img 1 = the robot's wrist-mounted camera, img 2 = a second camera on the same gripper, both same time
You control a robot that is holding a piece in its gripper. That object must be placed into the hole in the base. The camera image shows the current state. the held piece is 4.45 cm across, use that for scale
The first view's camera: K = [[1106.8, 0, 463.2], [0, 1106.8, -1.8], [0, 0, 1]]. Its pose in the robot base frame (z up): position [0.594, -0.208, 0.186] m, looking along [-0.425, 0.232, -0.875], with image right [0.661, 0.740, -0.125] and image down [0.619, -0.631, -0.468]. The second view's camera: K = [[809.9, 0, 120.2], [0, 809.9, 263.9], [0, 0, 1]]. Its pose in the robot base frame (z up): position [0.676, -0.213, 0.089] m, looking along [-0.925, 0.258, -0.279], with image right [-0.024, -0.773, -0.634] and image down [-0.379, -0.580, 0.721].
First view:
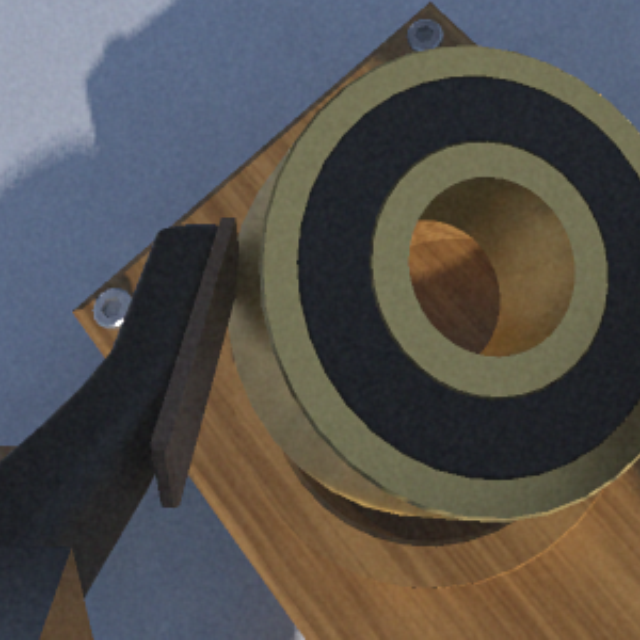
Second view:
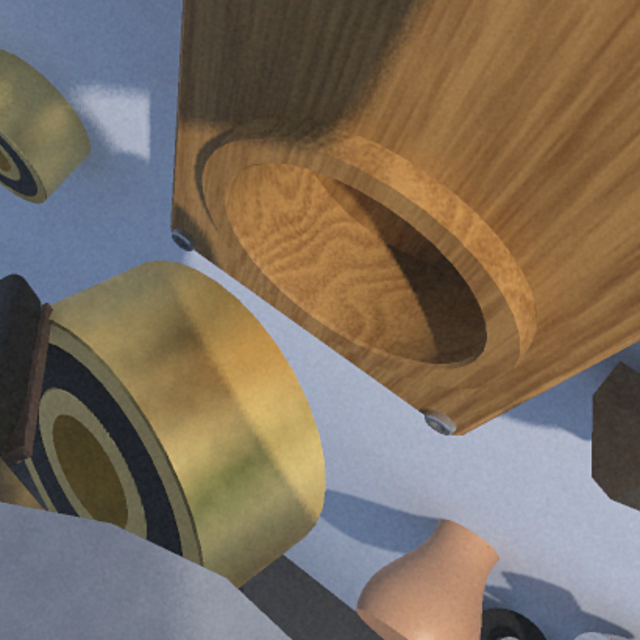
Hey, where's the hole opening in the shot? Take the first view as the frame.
(431, 357)
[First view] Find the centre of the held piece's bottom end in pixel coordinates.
(429, 296)
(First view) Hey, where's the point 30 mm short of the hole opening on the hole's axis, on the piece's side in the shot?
(391, 308)
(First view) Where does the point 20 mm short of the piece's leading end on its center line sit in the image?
(491, 265)
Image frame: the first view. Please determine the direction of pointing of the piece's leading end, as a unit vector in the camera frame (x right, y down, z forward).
[-0.33, 0.38, 0.87]
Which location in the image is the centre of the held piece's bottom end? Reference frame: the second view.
(204, 404)
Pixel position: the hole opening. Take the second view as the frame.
(343, 271)
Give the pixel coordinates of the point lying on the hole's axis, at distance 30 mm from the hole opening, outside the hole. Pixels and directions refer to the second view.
(229, 420)
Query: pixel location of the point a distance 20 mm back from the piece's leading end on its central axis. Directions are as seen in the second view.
(92, 470)
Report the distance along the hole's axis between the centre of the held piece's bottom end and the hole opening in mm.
30.9 mm
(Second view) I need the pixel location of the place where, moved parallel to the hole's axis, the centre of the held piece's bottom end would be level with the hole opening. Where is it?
(325, 251)
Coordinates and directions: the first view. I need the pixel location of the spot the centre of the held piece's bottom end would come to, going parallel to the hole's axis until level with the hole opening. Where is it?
(463, 349)
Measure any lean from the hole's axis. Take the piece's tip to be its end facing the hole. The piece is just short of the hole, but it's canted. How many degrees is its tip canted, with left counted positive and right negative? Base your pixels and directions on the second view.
-18°
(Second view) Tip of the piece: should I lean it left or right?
Left.
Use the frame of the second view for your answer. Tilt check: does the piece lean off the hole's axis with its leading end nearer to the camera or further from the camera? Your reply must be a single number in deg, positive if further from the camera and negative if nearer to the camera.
20
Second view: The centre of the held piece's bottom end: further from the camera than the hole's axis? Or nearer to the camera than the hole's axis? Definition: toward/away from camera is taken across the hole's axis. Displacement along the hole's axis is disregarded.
nearer
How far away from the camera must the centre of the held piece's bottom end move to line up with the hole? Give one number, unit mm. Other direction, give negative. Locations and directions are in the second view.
1.9
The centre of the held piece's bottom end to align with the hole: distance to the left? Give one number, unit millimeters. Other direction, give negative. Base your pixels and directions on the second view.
-4.2
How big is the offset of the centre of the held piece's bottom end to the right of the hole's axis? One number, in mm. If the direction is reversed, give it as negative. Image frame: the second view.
-4.2
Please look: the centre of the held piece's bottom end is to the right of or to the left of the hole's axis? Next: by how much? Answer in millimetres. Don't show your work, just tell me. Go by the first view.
right, 4.5 mm
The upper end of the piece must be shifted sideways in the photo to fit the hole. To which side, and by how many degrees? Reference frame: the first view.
Left, 26°
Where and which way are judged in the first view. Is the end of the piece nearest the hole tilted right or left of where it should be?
left
